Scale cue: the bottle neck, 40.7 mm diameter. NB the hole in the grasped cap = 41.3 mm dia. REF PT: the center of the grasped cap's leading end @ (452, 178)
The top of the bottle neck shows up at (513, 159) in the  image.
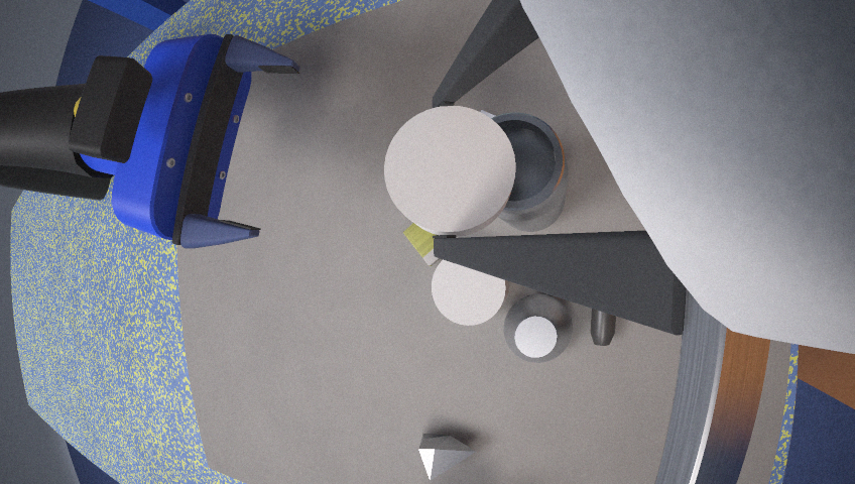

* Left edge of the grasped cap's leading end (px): (395, 179)
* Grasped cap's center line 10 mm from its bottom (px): (450, 171)
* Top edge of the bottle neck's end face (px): (511, 113)
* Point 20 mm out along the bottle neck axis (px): (506, 145)
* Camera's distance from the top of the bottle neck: 15.2 cm
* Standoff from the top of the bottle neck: 5.8 mm
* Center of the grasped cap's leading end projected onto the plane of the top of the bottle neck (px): (456, 181)
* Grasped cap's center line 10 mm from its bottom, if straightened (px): (445, 172)

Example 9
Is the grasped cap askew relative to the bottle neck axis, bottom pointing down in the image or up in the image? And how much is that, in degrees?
3 degrees down

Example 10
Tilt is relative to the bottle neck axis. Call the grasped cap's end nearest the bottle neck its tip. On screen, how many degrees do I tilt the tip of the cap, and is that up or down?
3°, up

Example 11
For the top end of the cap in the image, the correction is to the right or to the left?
left

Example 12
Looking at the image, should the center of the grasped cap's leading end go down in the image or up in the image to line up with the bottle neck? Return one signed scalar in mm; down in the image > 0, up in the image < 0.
-7.6

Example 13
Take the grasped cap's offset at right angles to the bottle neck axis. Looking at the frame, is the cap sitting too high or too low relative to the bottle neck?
Too low
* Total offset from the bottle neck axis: 24.5 mm
